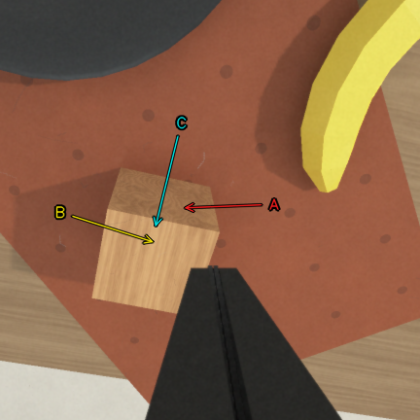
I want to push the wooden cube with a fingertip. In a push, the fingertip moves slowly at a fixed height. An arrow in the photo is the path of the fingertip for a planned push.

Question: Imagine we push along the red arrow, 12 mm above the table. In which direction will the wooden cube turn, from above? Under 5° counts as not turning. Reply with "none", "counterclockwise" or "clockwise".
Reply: counterclockwise

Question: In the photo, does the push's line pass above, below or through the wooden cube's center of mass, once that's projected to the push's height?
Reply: Above it

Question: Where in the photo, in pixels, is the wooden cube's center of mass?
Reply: (154, 238)

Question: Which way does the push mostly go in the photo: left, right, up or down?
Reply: left

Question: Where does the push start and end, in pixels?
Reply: From (261, 204) to (185, 207)
